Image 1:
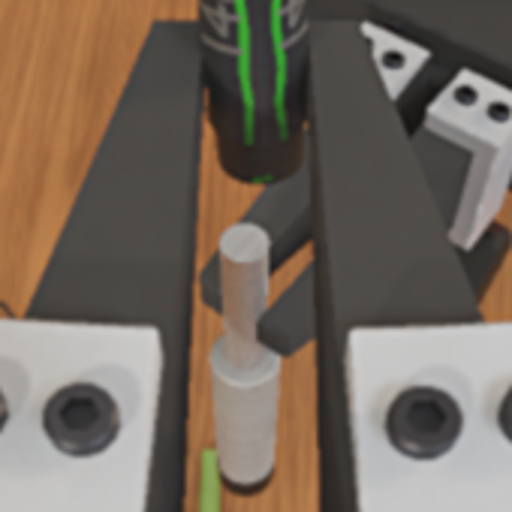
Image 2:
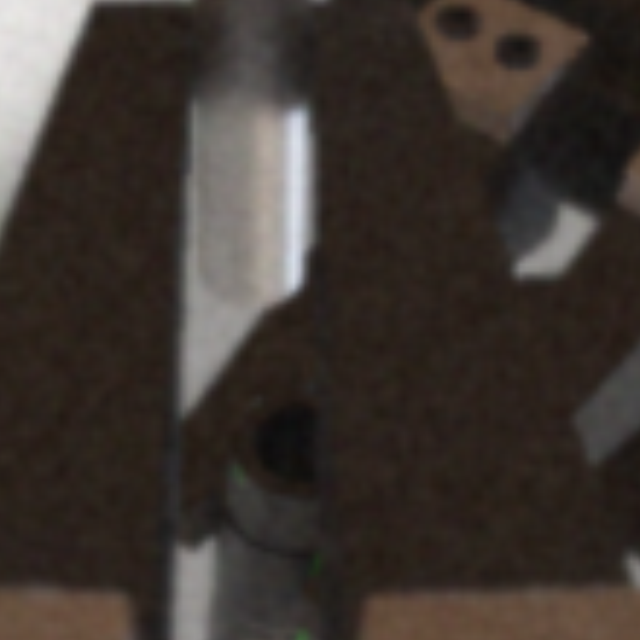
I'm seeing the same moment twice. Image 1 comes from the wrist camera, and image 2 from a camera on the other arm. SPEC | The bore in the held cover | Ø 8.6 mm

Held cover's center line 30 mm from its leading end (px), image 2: (272, 606)
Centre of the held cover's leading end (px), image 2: (300, 443)
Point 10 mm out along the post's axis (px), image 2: (250, 348)
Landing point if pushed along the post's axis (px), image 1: (259, 263)
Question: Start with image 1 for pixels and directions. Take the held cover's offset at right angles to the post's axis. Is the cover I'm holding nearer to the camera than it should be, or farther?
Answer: It's nearer than it should be.
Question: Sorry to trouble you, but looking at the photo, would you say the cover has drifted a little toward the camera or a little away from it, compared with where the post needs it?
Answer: toward
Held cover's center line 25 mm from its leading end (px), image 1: (251, 5)
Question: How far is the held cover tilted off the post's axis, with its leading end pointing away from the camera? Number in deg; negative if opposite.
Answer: -2
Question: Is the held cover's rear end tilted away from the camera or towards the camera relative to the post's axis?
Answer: Away
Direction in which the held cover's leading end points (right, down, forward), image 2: [0.06, -0.77, -0.63]
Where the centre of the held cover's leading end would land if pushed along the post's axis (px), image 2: (309, 252)
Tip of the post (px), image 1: (244, 242)
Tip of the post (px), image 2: (250, 268)
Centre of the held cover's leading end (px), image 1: (261, 155)
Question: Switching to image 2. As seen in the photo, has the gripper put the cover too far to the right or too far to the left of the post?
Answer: It has put it too far to the right.
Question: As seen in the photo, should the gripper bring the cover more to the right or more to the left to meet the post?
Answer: It should bring it more to the left.
